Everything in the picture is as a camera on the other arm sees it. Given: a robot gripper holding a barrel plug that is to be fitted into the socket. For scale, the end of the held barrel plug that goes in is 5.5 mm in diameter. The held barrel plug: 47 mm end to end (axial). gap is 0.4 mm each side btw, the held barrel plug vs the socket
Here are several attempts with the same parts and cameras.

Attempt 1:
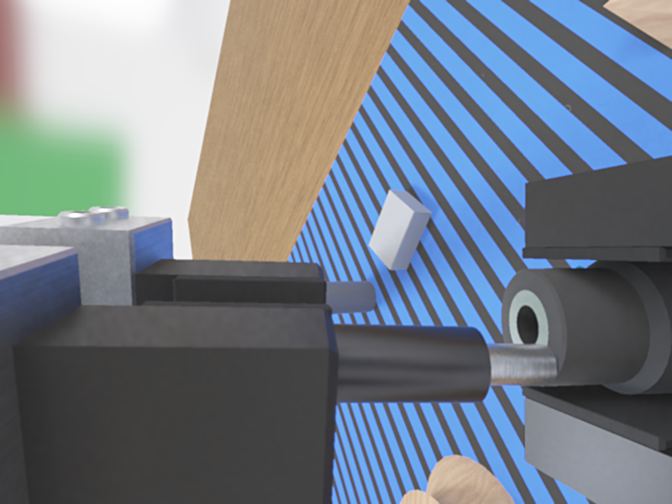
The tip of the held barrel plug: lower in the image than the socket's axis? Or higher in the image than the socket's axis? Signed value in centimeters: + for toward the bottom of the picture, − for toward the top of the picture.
+0.6
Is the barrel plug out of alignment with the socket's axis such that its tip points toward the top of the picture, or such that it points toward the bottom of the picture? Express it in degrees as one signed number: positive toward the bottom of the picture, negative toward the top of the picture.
+2.1

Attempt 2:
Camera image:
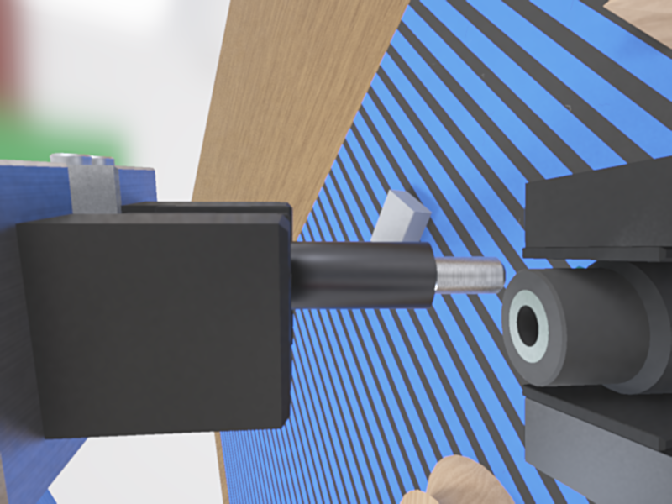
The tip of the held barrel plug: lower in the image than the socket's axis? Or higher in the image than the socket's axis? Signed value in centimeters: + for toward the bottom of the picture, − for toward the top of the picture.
-0.8
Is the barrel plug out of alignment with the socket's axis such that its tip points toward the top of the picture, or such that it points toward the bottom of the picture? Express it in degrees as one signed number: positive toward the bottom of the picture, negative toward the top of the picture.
+0.7

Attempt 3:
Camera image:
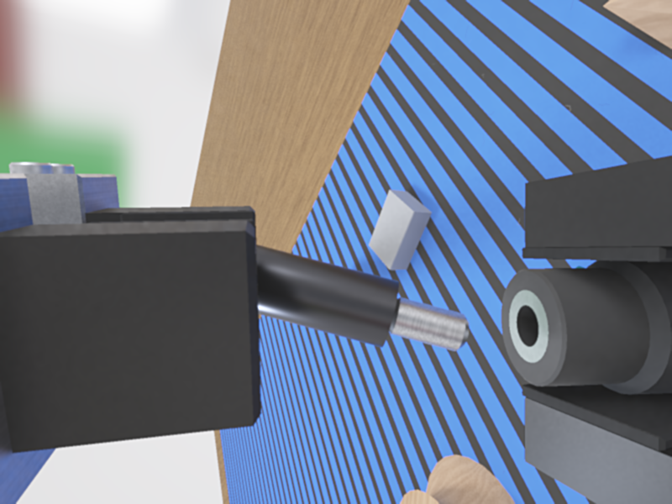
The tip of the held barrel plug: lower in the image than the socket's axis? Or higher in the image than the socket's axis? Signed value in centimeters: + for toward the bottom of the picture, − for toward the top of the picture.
+0.1
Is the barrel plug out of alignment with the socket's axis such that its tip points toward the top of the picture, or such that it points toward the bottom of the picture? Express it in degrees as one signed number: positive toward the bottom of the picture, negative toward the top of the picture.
+16.0

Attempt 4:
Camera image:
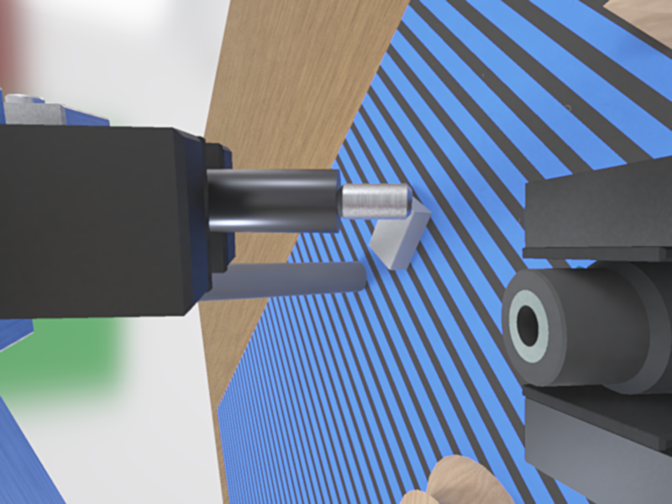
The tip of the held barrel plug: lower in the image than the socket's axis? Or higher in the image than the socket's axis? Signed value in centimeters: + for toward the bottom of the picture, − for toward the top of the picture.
-1.9
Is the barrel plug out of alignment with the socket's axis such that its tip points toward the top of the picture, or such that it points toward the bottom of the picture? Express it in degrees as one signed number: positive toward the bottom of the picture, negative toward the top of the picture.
+1.5

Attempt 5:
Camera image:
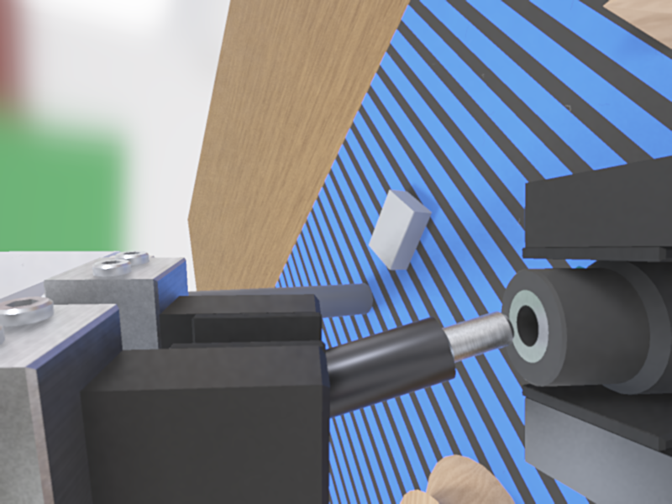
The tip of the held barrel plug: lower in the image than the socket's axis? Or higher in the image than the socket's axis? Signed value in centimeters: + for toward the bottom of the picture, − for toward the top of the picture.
0.0
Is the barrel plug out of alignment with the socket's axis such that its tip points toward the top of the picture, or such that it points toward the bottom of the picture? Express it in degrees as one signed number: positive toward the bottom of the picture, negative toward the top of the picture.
-15.8
